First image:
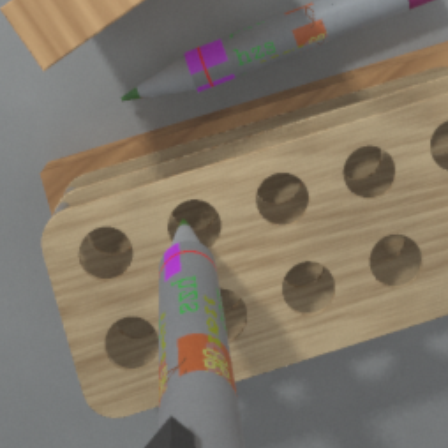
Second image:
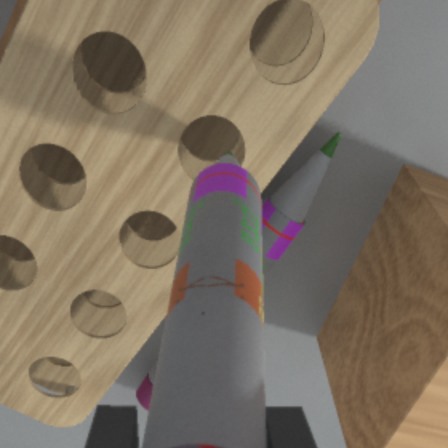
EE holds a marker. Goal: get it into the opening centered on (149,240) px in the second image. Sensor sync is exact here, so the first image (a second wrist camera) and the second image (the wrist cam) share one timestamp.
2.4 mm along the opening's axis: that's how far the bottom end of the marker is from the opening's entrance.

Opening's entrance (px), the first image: [282, 199]
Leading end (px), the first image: [183, 221]
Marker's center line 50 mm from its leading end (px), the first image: [190, 306]
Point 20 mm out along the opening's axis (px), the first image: [289, 223]
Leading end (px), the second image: [228, 154]
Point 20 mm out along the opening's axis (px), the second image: [147, 273]
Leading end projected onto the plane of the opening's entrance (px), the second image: [228, 151]
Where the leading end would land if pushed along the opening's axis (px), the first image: [183, 218]

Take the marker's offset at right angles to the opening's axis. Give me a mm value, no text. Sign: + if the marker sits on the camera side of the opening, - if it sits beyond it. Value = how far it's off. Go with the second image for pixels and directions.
26.3

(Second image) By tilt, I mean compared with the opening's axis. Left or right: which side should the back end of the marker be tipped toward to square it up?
Right

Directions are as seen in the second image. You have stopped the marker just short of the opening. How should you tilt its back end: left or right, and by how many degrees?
Right, 5°

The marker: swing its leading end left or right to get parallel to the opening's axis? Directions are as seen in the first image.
Right

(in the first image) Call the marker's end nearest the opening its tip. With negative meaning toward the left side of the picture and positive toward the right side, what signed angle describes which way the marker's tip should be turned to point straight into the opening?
+3°

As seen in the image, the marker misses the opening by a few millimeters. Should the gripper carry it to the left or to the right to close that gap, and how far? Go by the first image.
To the right, 35.0 mm

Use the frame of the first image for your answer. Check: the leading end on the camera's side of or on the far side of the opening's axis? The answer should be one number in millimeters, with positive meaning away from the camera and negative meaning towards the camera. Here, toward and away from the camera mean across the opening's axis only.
2.4

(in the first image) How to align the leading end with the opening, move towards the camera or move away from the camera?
Towards

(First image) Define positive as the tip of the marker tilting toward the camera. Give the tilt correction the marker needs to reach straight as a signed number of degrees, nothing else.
-3
